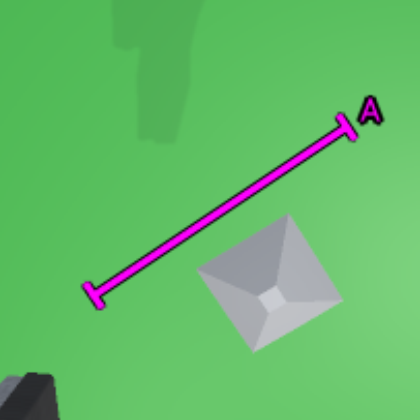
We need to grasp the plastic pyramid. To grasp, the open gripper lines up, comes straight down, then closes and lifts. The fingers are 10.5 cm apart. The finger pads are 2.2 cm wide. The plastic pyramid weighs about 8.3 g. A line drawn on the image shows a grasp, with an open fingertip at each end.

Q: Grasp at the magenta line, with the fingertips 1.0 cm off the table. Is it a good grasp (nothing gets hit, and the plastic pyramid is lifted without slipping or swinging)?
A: No
